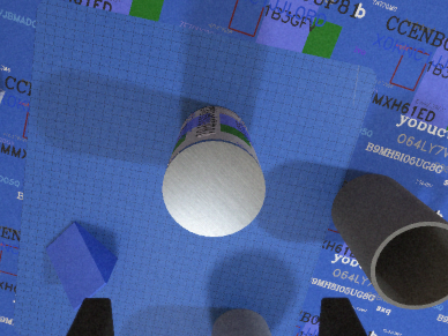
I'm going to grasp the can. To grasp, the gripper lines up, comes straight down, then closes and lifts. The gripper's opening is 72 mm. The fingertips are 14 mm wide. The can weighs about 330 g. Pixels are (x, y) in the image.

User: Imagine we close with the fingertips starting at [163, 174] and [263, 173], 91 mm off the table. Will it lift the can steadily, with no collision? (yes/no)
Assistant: yes
